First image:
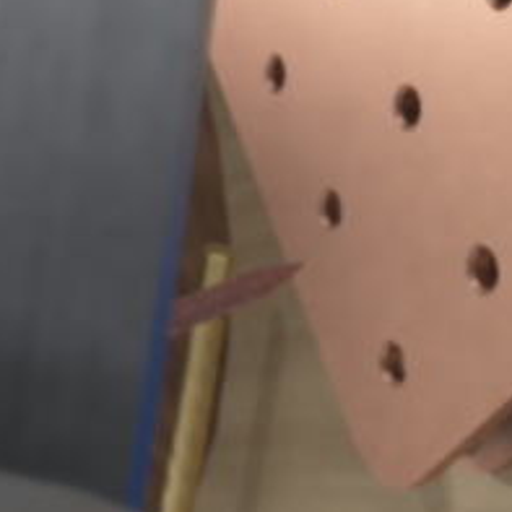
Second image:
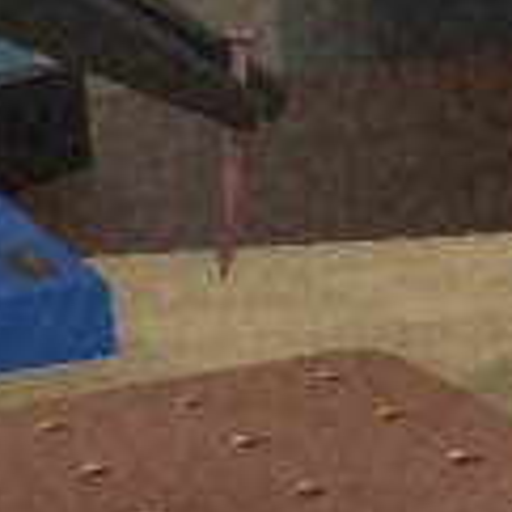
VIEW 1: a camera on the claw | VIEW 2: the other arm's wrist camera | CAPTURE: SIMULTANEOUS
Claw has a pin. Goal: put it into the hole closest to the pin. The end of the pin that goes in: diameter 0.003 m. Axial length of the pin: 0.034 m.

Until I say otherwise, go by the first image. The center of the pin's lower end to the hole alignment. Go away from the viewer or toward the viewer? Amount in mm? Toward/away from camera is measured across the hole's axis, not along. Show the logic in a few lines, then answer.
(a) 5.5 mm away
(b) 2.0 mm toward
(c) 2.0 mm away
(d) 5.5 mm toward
The first image: tip at (301,264), hole at (482,270)
The second image: tip at (223,279), hole at (195,400)
Let g be the gap along the axis, d the offset away from the first image's camera, and s the offset downward in the first image
s ≈ -2.3 mm
In the first image it looks 17.5 mm out along the axis: 0.79 g + 0.61 d + 0.01 s = 17.5
In the second image it looks 5.1 mm across the axis (right is positive): 0.99 d + 0.16 s = 5.1
Solving: g = 17.9 mm, d = 5.5 mm
=> d
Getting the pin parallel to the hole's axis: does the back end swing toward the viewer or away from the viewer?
toward
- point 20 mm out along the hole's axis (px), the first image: (314,287)
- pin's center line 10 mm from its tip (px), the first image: (214,301)
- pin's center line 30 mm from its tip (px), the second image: (238,61)
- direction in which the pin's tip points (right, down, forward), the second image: [-0.07, 1.00, -0.01]
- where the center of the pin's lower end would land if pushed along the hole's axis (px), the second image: (232,404)
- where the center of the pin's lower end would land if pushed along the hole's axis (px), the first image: (447,251)
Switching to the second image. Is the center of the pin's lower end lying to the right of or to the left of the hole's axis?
right
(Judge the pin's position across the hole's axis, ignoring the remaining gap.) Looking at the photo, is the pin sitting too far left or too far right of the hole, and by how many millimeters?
Too far right, 5.1 mm
